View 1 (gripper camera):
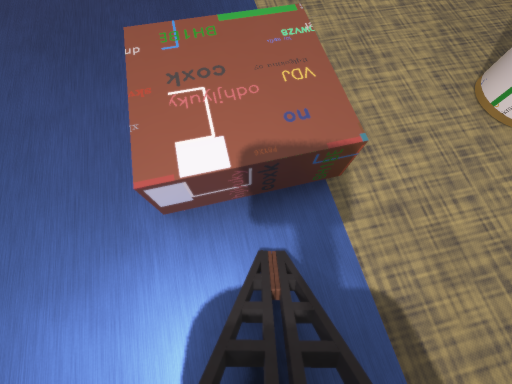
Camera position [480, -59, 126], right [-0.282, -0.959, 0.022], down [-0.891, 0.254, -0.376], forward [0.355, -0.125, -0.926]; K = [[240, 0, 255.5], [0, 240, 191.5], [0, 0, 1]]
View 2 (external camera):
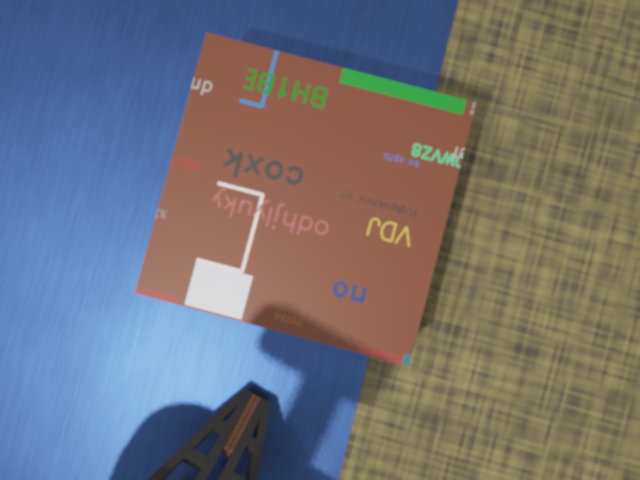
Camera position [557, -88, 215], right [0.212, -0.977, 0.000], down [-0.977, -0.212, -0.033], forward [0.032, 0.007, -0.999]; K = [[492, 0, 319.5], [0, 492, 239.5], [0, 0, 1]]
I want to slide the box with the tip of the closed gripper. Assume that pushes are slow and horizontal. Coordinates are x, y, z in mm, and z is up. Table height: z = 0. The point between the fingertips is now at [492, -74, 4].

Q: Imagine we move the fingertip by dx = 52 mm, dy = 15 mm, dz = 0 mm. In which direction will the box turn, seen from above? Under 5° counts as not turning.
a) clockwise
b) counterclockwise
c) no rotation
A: a
